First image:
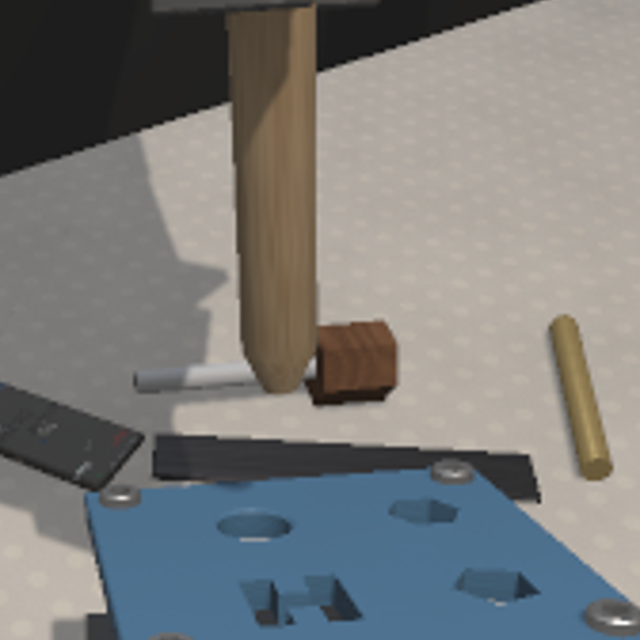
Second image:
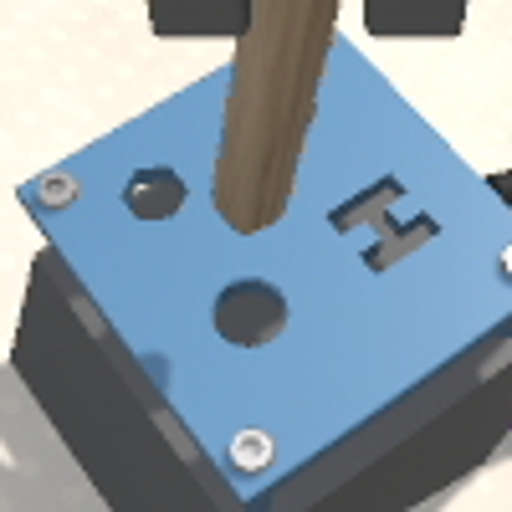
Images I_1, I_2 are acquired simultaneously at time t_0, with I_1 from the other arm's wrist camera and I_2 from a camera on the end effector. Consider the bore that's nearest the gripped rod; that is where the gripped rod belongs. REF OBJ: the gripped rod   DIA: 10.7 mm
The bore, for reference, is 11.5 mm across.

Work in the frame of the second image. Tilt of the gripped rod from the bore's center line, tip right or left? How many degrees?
left, 9°
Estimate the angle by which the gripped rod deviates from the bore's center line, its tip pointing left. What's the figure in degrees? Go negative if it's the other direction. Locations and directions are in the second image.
9
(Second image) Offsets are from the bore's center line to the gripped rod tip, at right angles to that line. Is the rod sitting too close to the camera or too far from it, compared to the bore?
Too far
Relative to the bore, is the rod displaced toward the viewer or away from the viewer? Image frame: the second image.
Away from the viewer
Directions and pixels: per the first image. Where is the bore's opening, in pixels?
[253, 523]
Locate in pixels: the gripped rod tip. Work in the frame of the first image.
[280, 387]
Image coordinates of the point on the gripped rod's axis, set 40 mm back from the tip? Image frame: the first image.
[273, 102]
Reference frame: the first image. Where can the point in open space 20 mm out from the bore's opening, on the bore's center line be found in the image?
[256, 400]
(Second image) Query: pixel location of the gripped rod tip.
[244, 219]
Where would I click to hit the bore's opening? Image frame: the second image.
[248, 312]
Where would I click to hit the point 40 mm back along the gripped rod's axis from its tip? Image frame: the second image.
[281, 46]
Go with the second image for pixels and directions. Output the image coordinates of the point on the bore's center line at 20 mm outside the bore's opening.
[242, 251]
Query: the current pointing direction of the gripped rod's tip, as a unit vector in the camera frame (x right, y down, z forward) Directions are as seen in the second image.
[-0.15, 0.58, 0.80]
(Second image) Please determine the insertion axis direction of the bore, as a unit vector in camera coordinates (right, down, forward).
[0.00, 0.57, 0.82]
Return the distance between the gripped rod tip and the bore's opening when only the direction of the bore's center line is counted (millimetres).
22.4 mm
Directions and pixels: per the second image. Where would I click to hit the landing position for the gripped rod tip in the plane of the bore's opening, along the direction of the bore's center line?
[250, 290]
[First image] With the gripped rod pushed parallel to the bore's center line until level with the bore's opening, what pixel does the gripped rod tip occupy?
[276, 528]
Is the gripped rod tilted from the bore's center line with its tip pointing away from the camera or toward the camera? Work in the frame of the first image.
away
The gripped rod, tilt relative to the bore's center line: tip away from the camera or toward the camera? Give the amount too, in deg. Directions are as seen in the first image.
away, 8°
